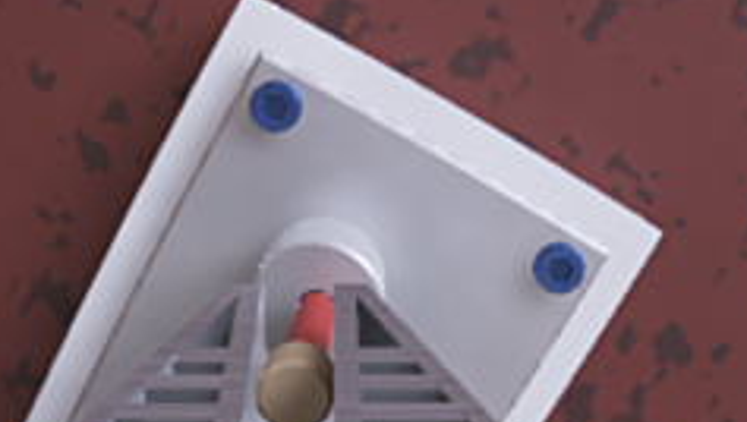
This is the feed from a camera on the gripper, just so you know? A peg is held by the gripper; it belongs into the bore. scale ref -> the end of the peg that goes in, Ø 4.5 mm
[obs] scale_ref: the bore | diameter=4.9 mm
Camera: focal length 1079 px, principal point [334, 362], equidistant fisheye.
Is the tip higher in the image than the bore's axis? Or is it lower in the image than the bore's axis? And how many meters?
0.0000 m

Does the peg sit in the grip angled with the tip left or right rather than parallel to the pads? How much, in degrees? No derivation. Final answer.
3 deg right
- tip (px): [316, 311]
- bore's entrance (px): [316, 309]
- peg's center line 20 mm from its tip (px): [303, 361]
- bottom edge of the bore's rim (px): [316, 329]
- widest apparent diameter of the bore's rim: 41 px
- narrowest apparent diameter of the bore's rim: 40 px
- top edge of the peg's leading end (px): [315, 292]
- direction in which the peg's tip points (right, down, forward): [0.05, -0.29, 0.96]

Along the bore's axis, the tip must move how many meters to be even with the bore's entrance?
Can't tell exactly from nearly end-on: about 0.0000 to 0.0080 m. A look from the side would help.
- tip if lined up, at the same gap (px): [315, 311]
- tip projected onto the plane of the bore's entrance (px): [316, 308]
